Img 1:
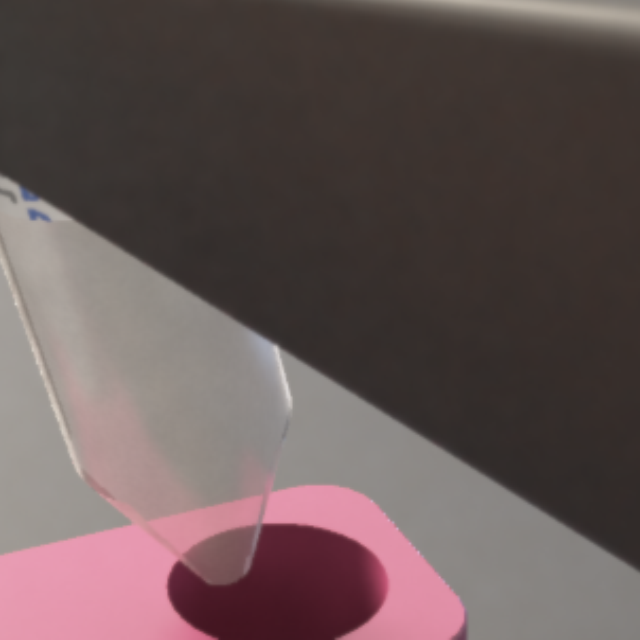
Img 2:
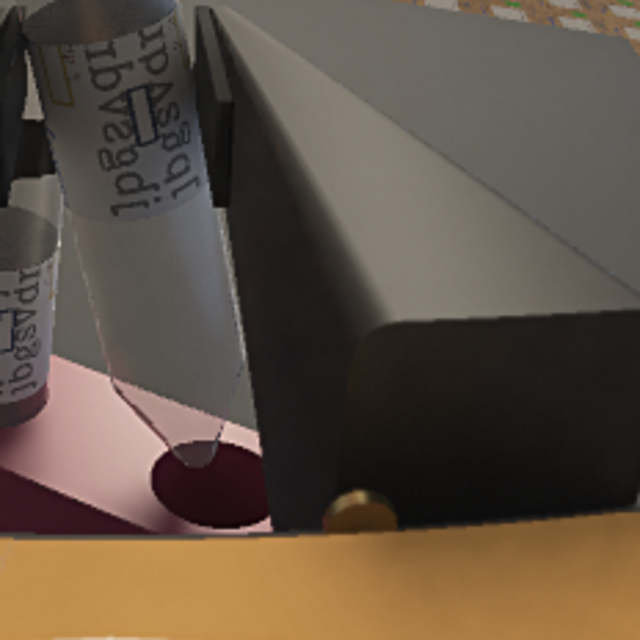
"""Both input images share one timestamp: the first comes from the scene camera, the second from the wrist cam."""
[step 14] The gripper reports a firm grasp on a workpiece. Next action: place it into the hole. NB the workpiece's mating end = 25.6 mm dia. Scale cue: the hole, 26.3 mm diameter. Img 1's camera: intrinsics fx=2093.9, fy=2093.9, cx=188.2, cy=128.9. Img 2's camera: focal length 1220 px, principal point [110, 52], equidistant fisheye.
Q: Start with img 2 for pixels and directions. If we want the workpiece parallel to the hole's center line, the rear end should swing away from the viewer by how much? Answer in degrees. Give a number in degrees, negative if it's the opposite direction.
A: 3

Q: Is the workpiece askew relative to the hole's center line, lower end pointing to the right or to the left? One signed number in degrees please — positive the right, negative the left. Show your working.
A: Lower end at [197, 456]
50 mm back along its center line: [150, 244]
If it were straight, that would be at [234, 238]
The difference has a component of 81.4 px to the left
At about 5.71 px/mm, that's 81.4 / 5.71 = 14.3 mm
Its rear end leans asin(14.3 / 50) = 17° that way, so its lower end points to the right
Answer: 17

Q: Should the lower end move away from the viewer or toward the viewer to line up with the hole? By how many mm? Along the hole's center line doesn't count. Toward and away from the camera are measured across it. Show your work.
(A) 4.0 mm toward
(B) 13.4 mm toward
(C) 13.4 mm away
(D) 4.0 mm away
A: Img 2: lower end at [197, 456], hole at [217, 483]
Img 1: lower end at [224, 564], hole at [277, 582]
Let g be the gap along the axis, d the offset away from img 2's camera, and s the offset to the right in img 2
s ≈ -4.7 mm
In img 2 it looks 4.5 mm out along the axis: 0.76 g + 0.66 d + 0.01 s = 4.5
In img 1 it looks -6.2 mm across the axis (right is positive): -0.63 d + 0.78 s = -6.2
Solving: g = 2.5 mm, d = 4.0 mm
Answer: A
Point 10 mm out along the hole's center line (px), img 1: [275, 509]
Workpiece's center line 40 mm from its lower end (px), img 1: [144, 308]
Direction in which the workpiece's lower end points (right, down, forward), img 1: [0.23, 0.80, 0.55]
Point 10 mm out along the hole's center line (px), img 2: [224, 444]
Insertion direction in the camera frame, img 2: [-0.09, 0.92, 0.37]
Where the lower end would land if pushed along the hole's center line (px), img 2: [195, 466]
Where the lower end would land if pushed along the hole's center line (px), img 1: [225, 583]
